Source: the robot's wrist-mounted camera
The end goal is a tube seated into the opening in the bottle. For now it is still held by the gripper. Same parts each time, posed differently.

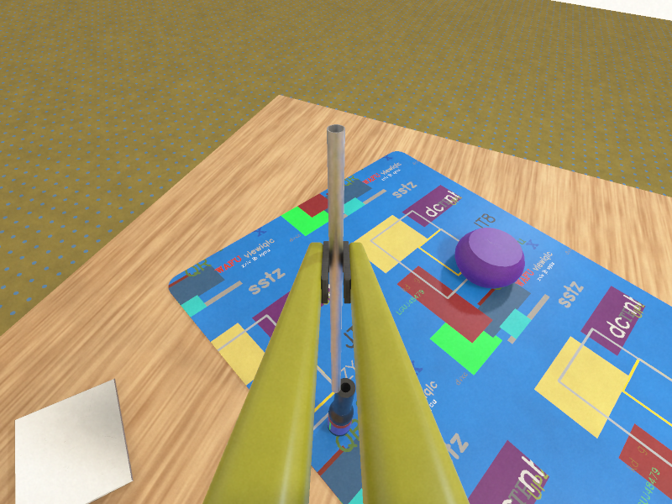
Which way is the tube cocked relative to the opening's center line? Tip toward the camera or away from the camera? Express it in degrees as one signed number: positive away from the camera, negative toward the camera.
-4
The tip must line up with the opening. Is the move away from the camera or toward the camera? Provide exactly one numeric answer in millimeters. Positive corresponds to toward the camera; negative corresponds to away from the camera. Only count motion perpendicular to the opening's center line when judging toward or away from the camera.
-2
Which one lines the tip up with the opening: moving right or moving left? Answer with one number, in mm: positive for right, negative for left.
5
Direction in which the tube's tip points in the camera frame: [0.00, 0.72, 0.70]

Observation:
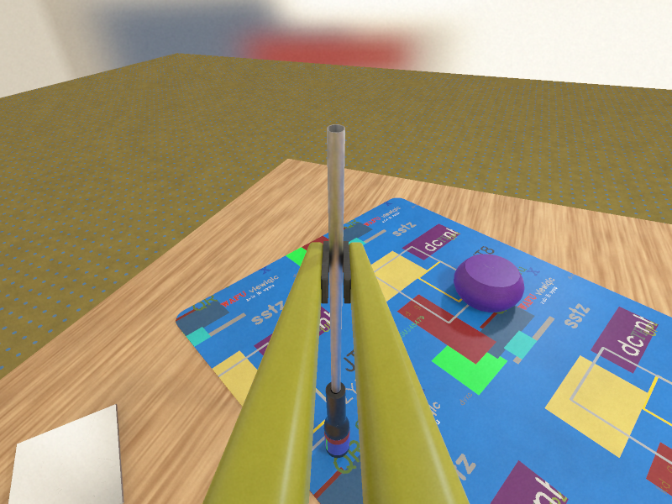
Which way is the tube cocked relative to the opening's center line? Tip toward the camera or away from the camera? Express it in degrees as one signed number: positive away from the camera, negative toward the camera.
7
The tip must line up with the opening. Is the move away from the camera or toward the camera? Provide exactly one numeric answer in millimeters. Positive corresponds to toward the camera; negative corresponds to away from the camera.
0
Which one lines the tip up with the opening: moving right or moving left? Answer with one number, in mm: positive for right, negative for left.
0
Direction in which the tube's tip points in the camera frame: [0.00, 0.72, 0.70]

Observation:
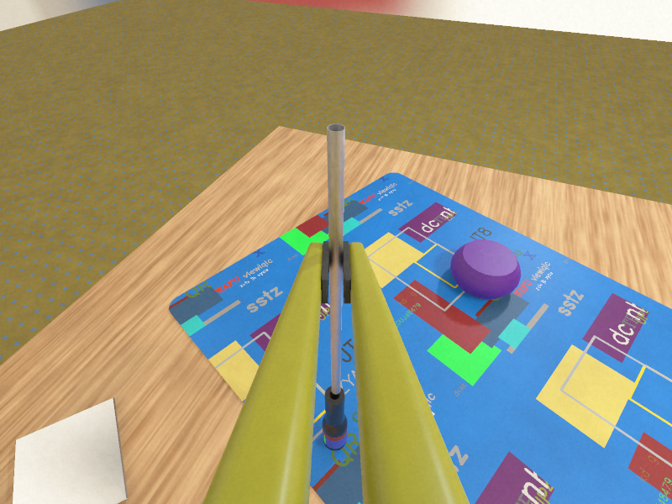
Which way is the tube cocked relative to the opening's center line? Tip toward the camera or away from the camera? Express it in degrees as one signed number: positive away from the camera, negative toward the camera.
0
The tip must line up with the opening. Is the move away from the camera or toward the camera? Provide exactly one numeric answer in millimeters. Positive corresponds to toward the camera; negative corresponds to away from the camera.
1
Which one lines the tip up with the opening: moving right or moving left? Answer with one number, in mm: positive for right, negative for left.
-1
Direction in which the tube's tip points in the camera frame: [0.00, 0.72, 0.69]

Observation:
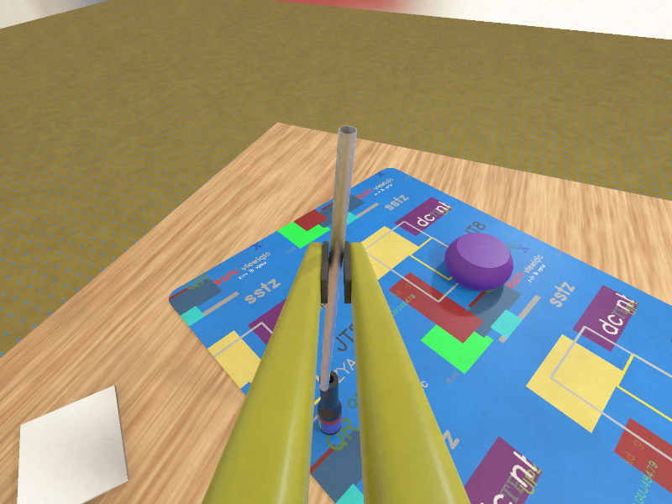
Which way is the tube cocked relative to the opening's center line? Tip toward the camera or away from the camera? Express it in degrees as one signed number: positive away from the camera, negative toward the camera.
1
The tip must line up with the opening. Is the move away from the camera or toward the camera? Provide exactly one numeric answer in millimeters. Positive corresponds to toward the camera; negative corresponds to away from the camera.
-7
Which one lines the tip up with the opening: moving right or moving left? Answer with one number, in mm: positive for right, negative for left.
3
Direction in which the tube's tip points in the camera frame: [-0.06, 0.71, 0.70]

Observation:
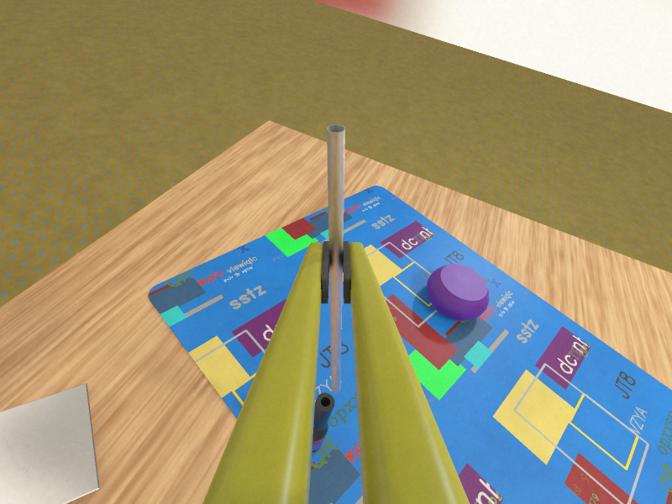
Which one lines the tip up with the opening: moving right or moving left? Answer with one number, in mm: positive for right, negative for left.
-3
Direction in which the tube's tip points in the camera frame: [0.00, 0.72, 0.70]

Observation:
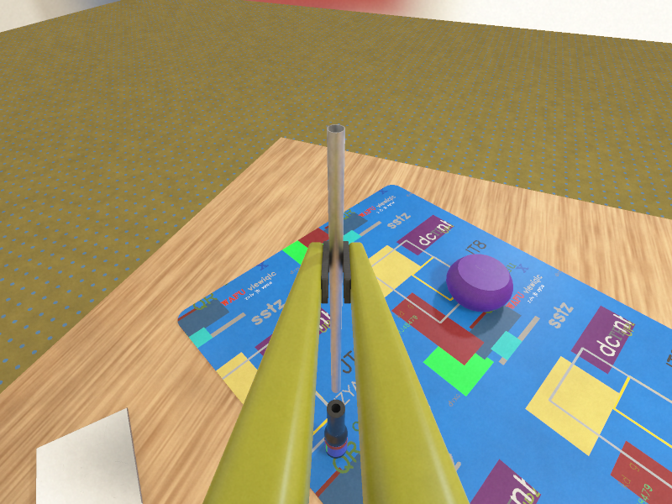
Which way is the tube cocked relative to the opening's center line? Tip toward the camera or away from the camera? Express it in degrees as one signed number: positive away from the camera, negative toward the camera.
0
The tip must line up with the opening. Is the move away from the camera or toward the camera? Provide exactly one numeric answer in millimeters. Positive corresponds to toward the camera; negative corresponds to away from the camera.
0
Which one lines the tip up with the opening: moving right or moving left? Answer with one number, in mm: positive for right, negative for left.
0
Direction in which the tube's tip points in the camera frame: [0.00, 0.72, 0.70]

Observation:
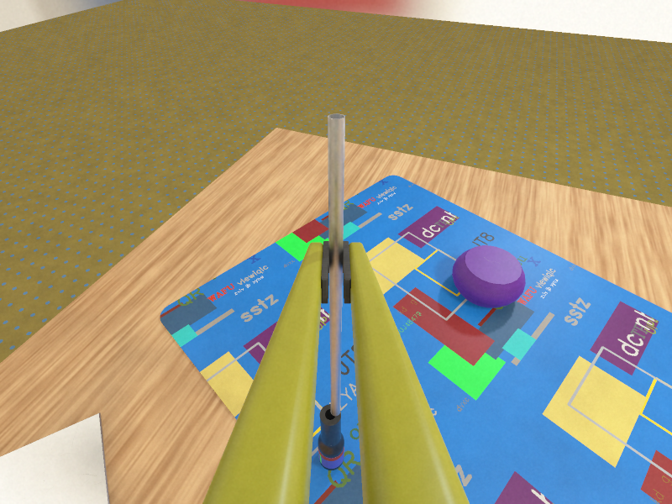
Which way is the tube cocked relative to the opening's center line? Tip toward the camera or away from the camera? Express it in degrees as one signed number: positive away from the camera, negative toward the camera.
-7
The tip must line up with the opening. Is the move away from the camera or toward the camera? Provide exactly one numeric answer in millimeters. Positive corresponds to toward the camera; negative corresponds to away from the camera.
1
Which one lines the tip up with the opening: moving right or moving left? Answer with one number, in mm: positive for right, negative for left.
-3
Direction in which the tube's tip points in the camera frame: [0.00, 0.80, 0.59]

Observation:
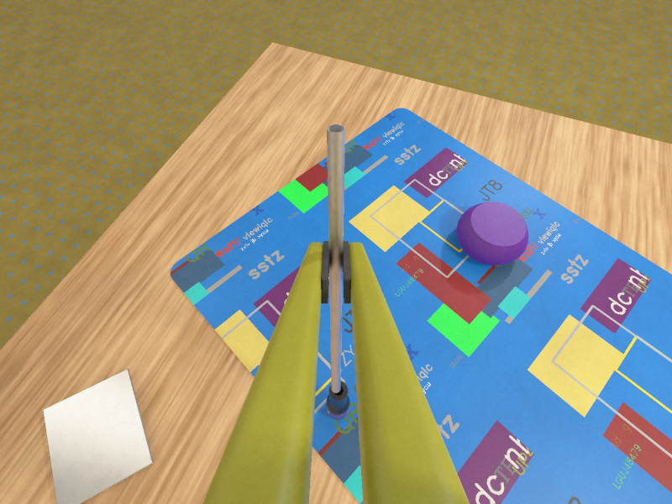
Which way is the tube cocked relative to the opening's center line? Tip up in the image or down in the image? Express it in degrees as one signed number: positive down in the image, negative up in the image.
15
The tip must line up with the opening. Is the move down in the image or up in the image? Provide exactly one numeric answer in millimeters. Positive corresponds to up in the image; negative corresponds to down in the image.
2
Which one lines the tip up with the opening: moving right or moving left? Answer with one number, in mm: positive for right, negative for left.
2
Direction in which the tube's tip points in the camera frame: [0.00, 0.72, 0.70]
